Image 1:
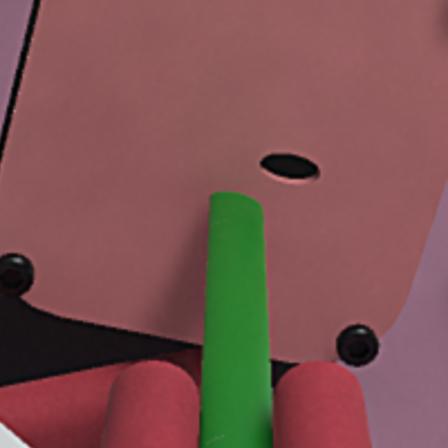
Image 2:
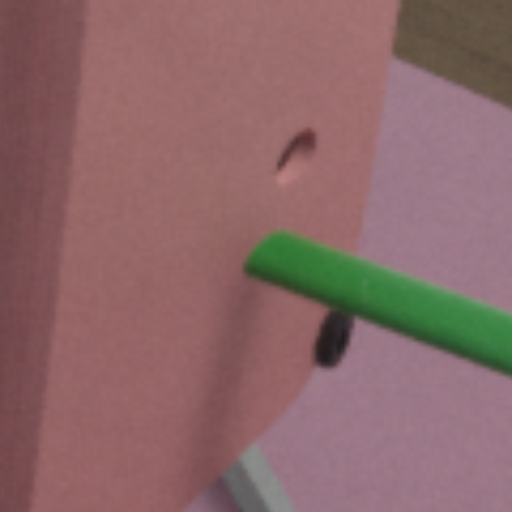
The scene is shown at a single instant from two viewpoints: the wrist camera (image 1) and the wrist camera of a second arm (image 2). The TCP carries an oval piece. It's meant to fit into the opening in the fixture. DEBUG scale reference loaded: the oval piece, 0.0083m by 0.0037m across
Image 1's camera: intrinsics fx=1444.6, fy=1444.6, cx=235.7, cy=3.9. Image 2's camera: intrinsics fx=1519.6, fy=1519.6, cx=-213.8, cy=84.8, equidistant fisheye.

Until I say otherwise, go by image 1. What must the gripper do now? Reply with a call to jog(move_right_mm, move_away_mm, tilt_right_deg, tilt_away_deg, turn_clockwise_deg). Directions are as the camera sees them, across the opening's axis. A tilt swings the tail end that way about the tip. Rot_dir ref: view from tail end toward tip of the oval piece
jog(9.0, -2.9, 5, 2, -1)
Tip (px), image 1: [236, 204]
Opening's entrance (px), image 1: [290, 168]
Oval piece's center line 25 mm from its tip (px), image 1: [236, 280]
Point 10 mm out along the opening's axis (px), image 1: [298, 196]
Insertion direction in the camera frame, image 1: [-0.09, -0.29, 0.95]
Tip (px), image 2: [267, 253]
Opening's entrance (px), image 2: [296, 156]
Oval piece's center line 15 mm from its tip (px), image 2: [418, 310]
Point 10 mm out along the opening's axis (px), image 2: [398, 186]
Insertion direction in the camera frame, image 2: [-0.75, -0.24, 0.62]
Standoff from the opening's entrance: 1 mm
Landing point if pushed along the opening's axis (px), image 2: [256, 249]
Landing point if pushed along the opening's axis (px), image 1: [235, 201]

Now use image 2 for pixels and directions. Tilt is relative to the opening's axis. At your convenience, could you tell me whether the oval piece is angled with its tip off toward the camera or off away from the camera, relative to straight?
Away

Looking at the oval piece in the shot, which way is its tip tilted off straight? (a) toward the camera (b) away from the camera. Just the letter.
b
